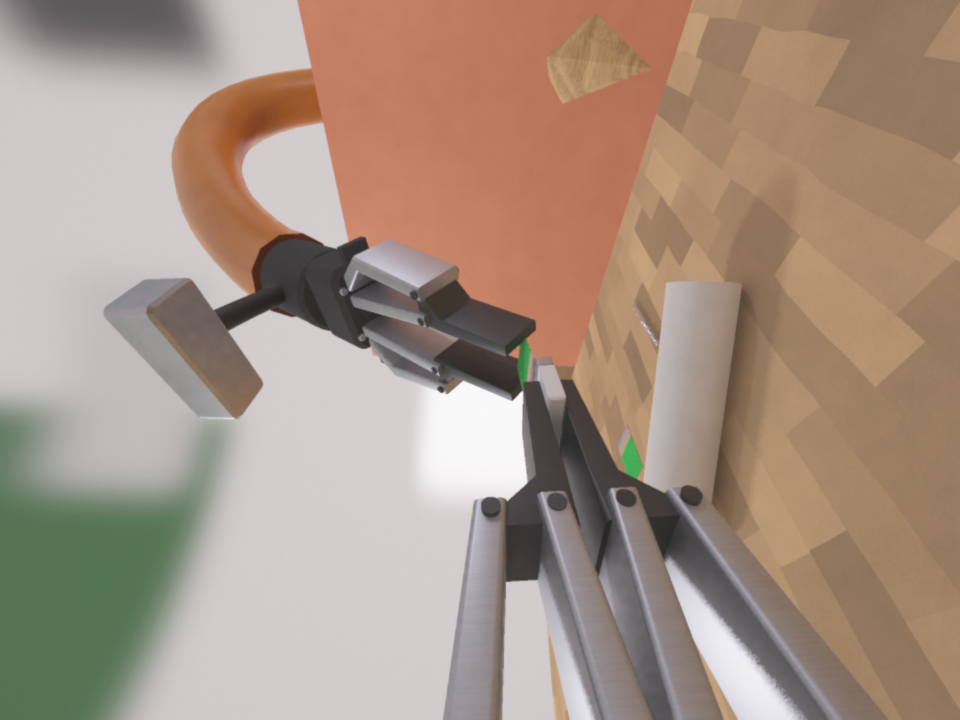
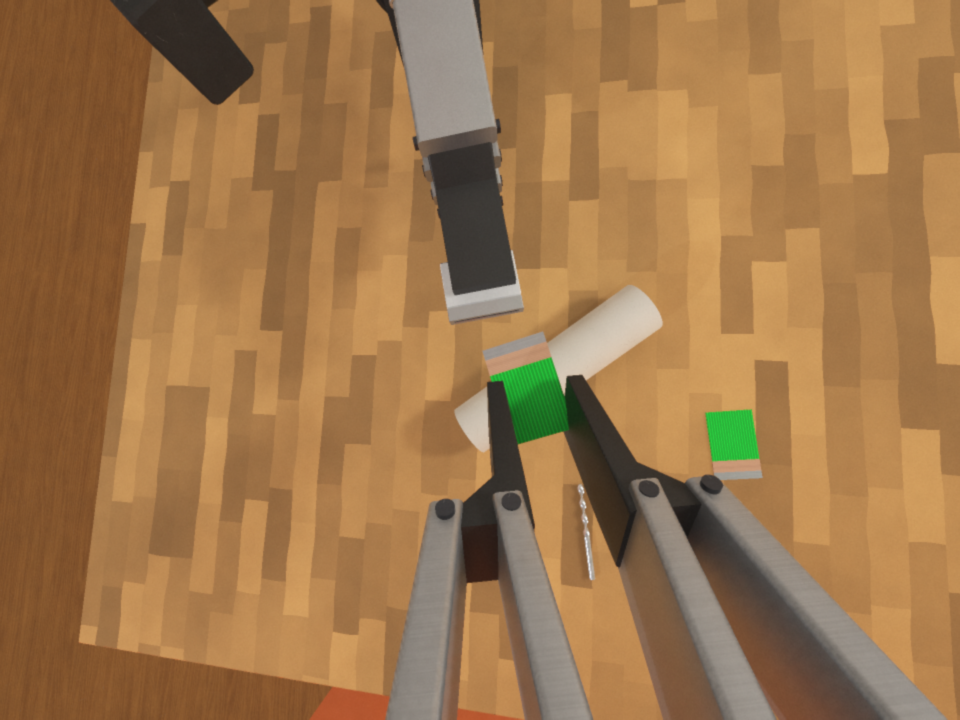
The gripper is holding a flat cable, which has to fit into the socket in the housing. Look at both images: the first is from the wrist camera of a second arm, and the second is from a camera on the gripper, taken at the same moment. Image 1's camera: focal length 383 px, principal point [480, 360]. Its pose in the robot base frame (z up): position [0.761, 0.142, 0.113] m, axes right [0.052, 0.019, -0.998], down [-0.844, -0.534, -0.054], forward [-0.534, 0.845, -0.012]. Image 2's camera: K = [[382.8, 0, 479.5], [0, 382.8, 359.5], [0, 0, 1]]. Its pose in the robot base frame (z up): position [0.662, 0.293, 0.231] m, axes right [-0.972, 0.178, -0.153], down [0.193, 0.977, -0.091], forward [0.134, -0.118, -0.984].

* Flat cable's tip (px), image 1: [532, 387]
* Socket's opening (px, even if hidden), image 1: [541, 388]
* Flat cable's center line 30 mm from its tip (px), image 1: [521, 356]
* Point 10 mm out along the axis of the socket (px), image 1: [537, 373]
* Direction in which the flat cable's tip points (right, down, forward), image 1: [0.05, 0.44, -0.90]
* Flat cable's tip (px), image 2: [512, 341]
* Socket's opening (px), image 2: [486, 316]
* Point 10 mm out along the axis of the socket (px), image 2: [491, 341]
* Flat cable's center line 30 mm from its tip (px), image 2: [536, 419]
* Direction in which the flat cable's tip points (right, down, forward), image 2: [-0.28, -0.94, 0.20]
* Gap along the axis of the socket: 12 mm
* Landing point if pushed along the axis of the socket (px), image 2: [506, 311]
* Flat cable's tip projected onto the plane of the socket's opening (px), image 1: [536, 405]
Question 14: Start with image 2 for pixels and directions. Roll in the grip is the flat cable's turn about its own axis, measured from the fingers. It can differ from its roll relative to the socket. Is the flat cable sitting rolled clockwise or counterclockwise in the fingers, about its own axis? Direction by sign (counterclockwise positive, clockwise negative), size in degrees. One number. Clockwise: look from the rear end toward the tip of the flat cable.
12
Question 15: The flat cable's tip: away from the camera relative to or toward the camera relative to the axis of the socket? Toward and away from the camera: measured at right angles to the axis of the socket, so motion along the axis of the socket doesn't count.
Toward
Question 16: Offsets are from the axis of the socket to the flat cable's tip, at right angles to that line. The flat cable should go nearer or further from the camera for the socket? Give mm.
Further, 1 mm.
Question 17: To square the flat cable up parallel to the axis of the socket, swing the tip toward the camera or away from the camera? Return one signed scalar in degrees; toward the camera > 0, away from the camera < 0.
1
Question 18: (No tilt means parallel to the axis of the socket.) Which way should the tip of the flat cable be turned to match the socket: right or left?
Right
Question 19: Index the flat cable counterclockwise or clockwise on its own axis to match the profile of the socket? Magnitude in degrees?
Clockwise, 5°
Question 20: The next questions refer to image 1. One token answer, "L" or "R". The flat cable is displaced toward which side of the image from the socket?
L
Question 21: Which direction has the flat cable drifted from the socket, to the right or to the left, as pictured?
It has drifted to the left.
